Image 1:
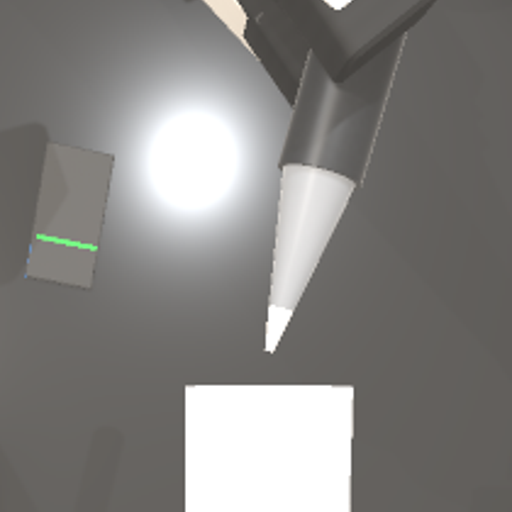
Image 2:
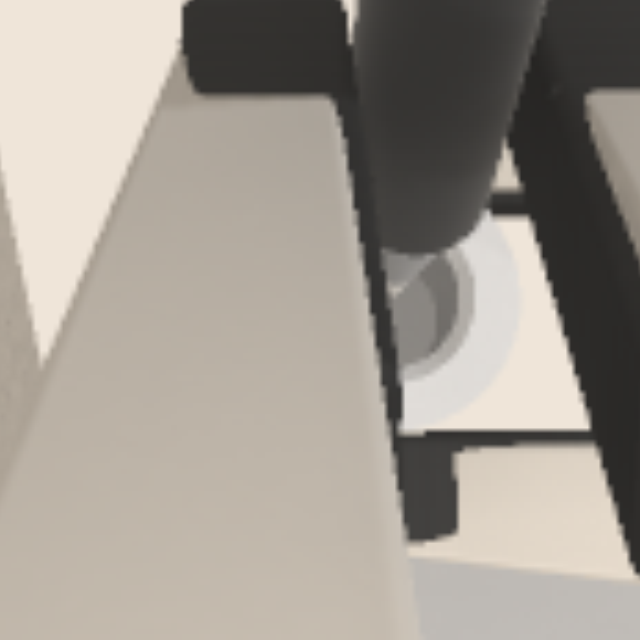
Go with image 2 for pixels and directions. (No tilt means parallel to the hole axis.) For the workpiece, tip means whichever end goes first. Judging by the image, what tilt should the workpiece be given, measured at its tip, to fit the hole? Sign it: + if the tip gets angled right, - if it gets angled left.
2.3°
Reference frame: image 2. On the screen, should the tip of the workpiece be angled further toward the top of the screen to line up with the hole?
Yes
